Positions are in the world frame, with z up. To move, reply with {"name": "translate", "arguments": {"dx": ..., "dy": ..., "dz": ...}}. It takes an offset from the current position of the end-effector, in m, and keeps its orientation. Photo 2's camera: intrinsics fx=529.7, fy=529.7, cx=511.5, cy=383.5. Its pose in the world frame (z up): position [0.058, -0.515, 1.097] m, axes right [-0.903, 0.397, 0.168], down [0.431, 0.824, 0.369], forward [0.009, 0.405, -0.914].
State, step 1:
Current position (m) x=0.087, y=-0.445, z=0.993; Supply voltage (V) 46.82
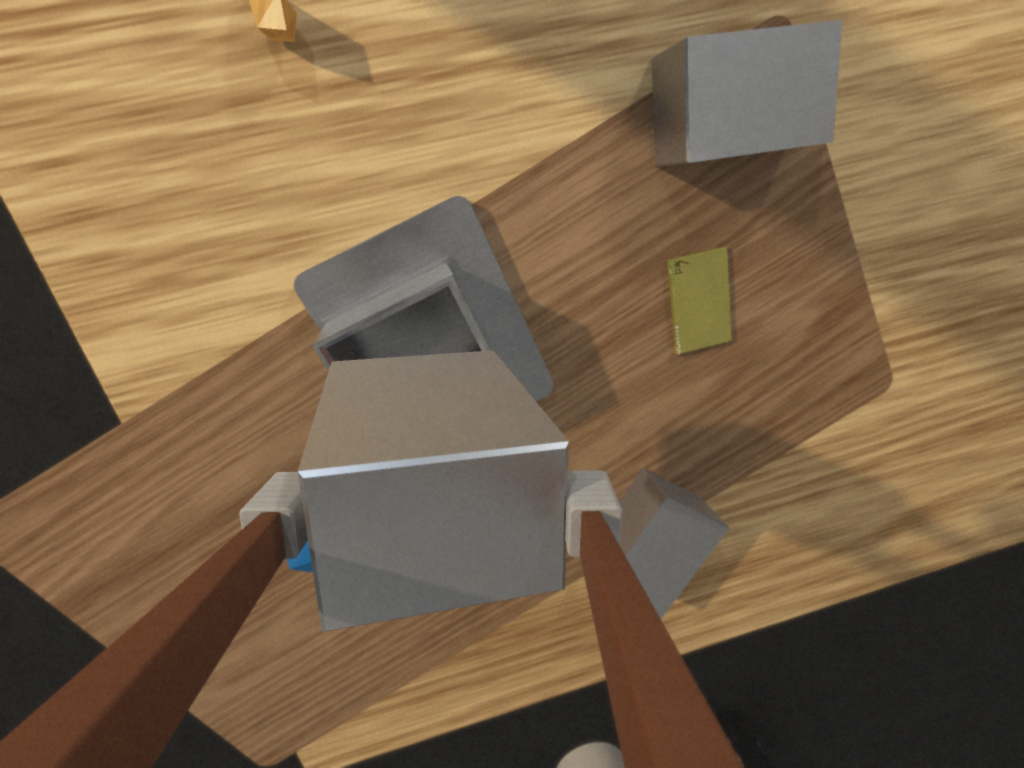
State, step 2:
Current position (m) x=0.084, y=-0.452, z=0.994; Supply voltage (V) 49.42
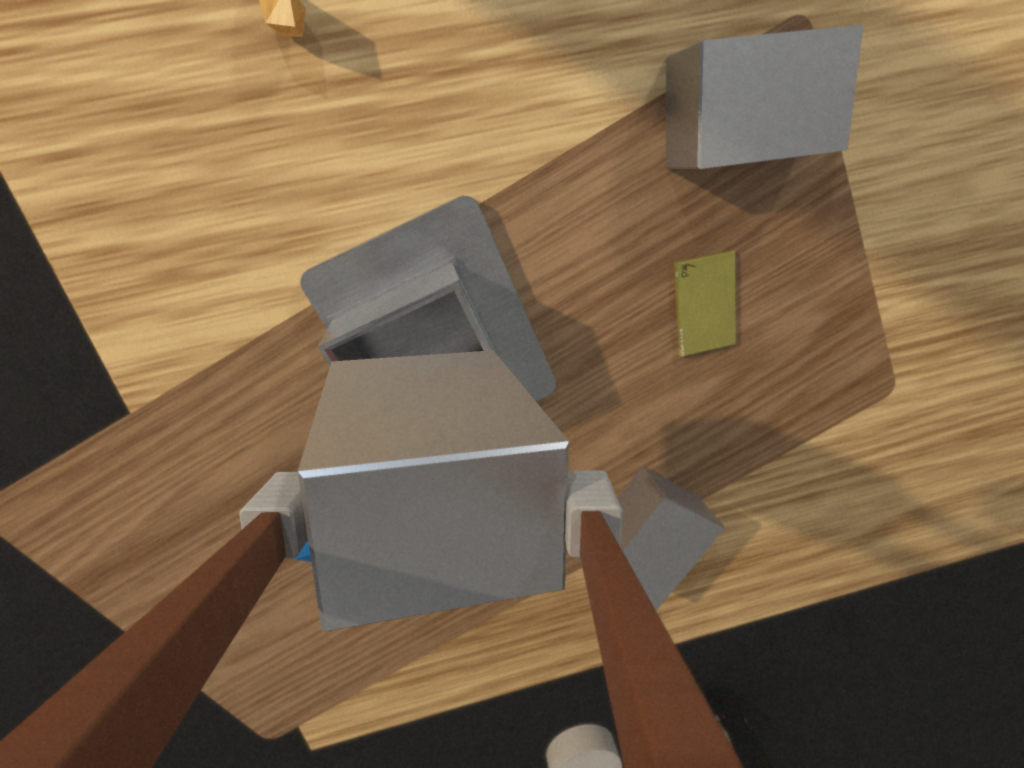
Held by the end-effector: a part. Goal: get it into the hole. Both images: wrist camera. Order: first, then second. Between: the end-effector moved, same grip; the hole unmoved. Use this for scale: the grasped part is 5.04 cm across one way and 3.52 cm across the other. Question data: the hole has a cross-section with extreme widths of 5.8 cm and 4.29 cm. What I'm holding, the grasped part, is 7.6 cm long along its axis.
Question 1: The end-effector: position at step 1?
x=0.087, y=-0.445, z=0.993
